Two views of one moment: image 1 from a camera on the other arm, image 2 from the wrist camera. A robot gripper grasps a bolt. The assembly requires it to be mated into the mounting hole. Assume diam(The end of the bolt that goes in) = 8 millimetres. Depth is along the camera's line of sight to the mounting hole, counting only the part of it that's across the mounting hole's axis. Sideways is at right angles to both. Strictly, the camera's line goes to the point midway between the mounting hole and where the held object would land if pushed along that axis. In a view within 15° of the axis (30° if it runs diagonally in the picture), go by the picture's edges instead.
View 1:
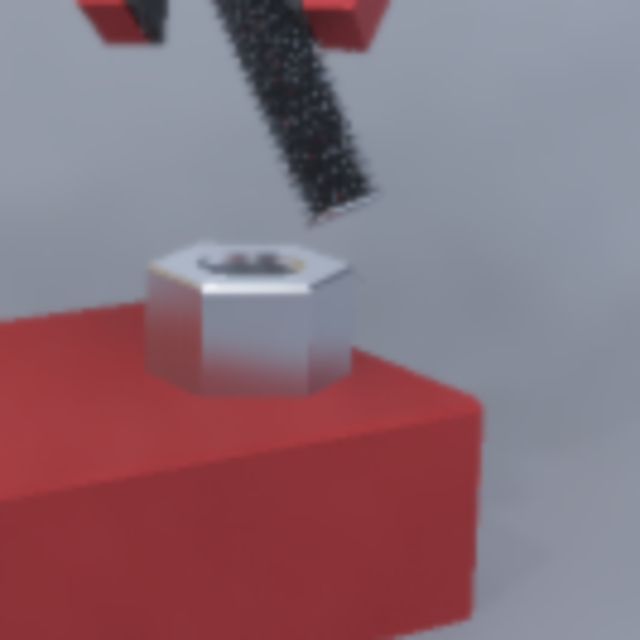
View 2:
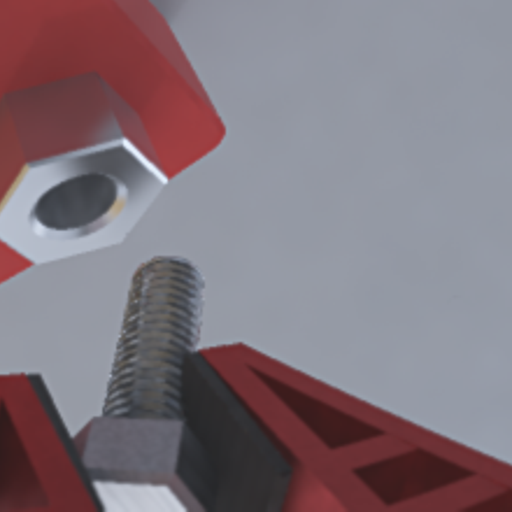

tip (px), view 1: (345, 212)
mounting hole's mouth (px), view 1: (251, 264)
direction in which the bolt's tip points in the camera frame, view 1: [0.39, 0.92, 0.07]
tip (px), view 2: (168, 282)
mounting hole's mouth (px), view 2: (78, 208)
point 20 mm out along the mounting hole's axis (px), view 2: (134, 372)
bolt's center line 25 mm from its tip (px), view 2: (134, 468)
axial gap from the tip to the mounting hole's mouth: 7 mm
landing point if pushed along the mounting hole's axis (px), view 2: (149, 234)
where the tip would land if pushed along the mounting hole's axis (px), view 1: (342, 286)
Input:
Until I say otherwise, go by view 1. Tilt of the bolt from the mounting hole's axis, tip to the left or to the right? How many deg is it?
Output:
right, 25 degrees
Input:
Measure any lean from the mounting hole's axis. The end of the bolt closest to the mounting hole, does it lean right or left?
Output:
It leans right.
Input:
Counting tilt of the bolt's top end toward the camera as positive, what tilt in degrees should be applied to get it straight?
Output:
15°
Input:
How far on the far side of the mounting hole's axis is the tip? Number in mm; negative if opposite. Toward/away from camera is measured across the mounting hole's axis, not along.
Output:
-7
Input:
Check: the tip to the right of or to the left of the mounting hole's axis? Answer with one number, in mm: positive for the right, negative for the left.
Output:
8
